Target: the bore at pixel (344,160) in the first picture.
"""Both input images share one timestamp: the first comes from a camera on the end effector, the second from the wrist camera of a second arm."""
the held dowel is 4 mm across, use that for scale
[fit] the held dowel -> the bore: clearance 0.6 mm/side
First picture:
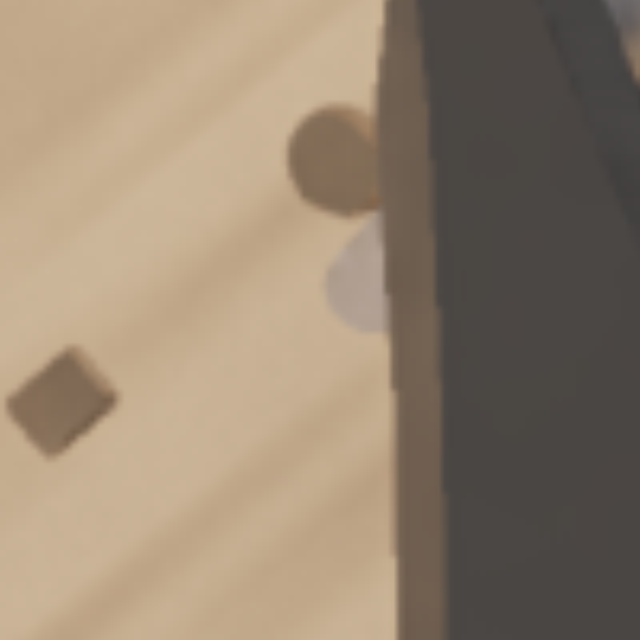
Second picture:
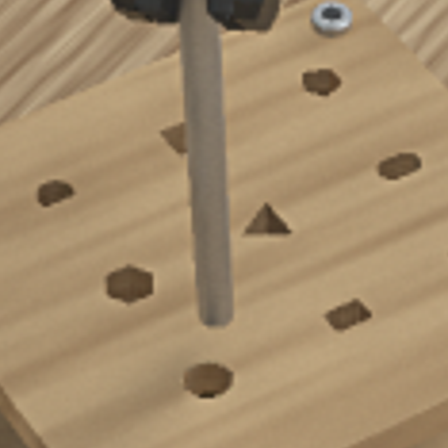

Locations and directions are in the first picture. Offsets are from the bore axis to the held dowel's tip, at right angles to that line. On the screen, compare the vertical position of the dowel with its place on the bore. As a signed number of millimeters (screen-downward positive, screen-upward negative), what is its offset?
+6.2 mm

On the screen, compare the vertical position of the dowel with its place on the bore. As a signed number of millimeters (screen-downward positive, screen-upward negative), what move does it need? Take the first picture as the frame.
-6.2 mm

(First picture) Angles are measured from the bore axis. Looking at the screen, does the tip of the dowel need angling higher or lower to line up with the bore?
Higher

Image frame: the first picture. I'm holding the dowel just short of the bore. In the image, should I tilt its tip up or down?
Up
